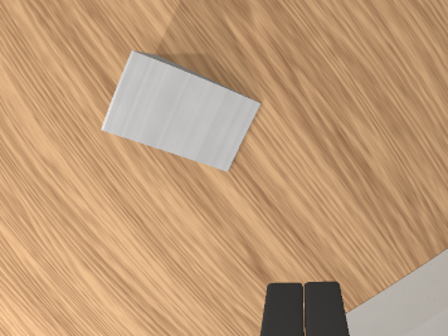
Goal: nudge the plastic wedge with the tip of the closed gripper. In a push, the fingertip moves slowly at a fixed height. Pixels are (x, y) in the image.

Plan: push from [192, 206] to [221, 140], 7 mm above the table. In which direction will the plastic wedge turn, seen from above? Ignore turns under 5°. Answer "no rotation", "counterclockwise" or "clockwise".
counterclockwise
